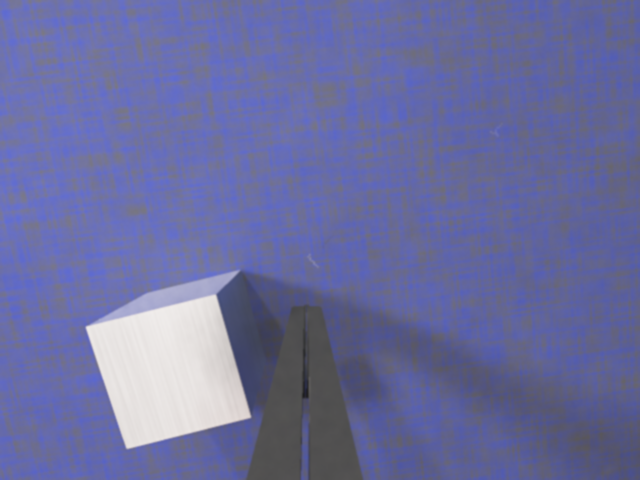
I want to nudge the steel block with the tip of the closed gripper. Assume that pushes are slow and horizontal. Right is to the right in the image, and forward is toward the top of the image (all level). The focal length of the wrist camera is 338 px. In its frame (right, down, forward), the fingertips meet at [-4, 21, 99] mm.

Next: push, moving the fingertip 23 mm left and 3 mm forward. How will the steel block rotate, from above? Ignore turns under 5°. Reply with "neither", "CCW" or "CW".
CCW

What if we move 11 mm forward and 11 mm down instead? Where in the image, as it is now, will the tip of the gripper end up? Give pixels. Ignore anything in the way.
[306, 269]

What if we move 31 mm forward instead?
[306, 208]

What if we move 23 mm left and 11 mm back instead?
[227, 350]
